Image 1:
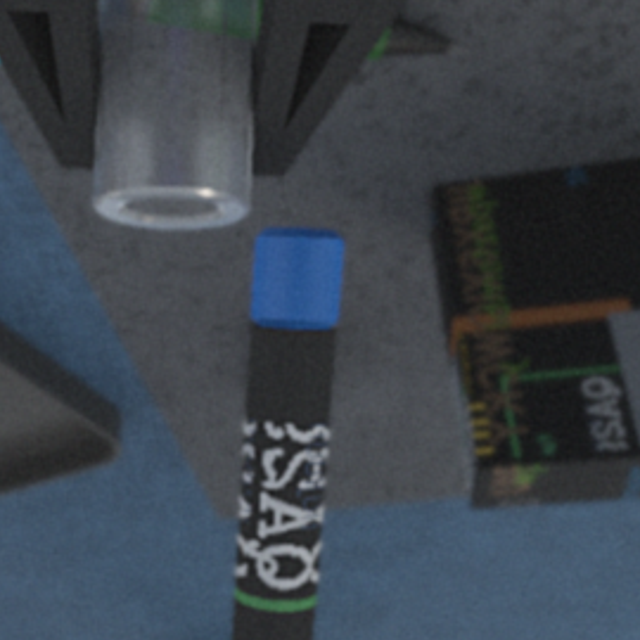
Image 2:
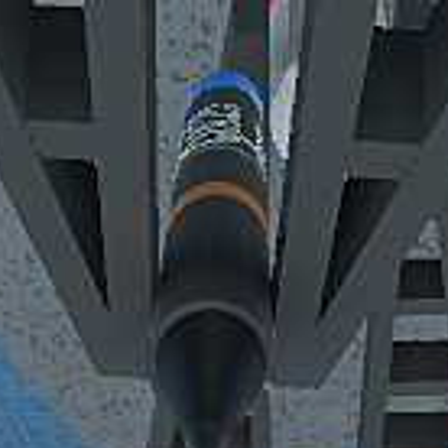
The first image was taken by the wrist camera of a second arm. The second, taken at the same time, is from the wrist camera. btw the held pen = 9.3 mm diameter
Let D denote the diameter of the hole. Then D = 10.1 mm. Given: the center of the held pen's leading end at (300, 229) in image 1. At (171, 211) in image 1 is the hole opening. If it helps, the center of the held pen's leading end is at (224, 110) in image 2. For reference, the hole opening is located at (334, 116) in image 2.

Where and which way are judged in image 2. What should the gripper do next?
Tilt the held pen's rear end 10° away from the camera, pivoting on its leading end. Move the held pen 13.7 mm right and 1.9 mm away from the camera. Then push it straight in.
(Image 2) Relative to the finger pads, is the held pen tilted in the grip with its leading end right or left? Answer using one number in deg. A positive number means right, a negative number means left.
0
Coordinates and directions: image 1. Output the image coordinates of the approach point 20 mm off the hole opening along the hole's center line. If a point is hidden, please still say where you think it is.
(165, 402)
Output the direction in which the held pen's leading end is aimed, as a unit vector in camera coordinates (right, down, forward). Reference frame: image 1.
[0.04, -0.98, -0.17]
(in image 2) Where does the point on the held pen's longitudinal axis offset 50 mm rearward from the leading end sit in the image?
(218, 222)
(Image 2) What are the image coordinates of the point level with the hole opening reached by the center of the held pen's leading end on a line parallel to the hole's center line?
(224, 107)
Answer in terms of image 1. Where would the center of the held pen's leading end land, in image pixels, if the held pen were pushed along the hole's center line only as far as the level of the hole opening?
(300, 219)
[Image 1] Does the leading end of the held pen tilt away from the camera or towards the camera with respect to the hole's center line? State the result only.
Towards
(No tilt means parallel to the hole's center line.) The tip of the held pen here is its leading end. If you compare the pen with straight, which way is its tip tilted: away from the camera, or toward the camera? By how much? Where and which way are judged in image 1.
Toward the camera, 10 degrees
